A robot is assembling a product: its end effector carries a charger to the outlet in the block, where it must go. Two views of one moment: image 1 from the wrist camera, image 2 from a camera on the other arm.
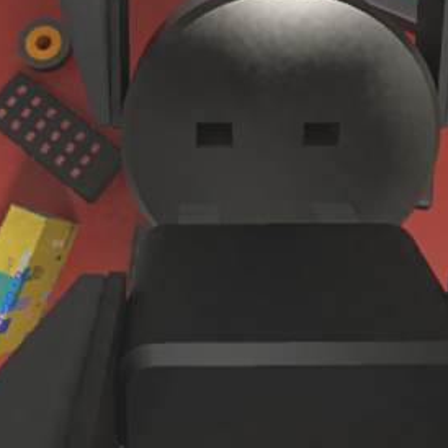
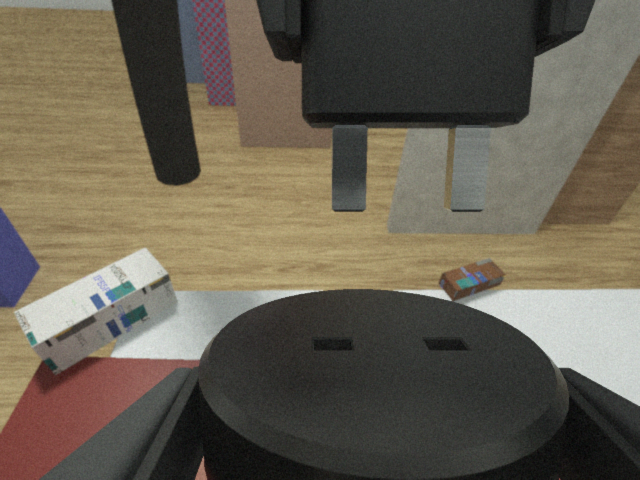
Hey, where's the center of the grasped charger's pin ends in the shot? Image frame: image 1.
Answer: [264, 212]
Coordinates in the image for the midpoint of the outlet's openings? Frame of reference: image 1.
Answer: [268, 135]
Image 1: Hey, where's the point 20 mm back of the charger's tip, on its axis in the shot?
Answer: [278, 283]
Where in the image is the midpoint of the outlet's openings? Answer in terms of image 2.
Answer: [389, 343]
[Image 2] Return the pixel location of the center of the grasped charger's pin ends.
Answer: [405, 210]
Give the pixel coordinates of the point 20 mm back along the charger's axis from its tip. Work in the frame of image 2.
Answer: [410, 100]
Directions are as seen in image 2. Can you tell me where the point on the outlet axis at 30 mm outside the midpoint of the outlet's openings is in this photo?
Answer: [394, 187]
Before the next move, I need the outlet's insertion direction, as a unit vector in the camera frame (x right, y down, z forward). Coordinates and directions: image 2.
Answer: [0.00, 0.98, 0.19]
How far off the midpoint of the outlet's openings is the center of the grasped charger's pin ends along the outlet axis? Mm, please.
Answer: 25 mm
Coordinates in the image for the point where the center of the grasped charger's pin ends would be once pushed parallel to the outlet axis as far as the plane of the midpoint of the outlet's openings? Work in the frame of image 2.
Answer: [400, 335]
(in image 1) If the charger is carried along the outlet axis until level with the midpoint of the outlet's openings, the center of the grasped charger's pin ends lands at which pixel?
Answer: [253, 151]
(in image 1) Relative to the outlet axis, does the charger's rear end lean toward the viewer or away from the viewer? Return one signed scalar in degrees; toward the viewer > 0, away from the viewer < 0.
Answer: 0
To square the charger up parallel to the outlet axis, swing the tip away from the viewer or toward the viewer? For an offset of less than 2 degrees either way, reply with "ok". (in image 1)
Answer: ok
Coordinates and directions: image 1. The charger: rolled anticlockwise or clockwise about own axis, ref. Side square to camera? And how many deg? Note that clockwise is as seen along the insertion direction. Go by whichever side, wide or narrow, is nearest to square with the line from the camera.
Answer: 11 degrees clockwise
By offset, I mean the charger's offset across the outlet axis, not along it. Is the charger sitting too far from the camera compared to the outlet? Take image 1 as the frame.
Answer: Yes
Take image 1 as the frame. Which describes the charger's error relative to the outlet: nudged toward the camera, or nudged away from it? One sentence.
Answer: It's nudged away from the camera.
